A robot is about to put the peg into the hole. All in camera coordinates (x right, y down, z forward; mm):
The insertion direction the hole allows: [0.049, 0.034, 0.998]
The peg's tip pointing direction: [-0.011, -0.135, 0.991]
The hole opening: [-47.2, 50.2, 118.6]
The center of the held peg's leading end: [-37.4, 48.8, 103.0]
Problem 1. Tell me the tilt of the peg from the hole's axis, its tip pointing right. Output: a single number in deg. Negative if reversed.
-3
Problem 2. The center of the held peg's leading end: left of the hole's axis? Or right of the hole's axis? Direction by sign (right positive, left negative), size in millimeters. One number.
11
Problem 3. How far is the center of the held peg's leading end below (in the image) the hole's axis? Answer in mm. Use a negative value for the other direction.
-1
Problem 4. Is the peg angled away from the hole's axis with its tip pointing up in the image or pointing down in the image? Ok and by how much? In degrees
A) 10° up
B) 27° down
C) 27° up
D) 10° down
A
